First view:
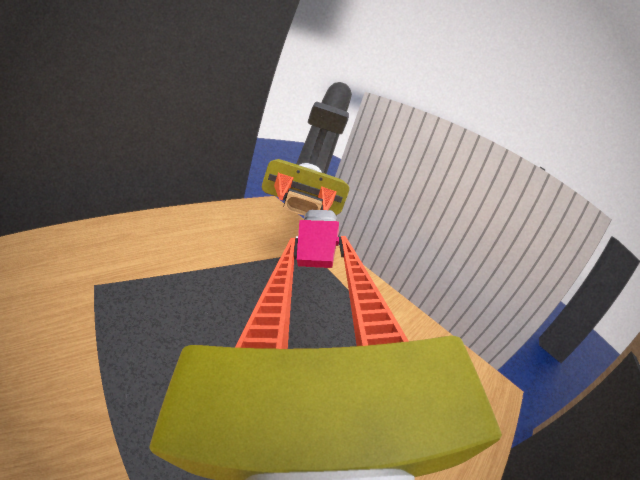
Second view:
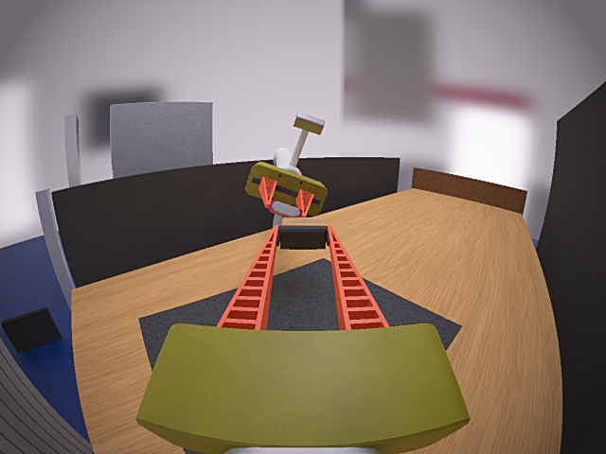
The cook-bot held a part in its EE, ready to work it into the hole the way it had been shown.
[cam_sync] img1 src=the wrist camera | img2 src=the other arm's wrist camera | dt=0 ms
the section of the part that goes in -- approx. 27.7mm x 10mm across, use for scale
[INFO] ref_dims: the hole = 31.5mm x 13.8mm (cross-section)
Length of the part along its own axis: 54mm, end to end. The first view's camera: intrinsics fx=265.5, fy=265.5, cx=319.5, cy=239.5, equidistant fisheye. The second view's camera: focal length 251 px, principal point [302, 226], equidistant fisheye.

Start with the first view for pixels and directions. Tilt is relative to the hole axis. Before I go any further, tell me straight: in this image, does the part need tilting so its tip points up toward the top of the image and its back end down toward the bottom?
No
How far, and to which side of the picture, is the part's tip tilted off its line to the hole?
6.7° to the right
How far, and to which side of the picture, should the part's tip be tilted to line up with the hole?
6.7° to the left
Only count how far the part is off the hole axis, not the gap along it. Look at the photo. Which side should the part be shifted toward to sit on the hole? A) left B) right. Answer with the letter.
A
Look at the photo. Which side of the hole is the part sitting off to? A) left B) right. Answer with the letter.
B
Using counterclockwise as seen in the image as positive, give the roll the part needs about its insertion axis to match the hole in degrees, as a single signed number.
-20.1
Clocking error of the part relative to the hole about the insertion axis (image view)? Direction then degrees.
CCW 20.1 deg
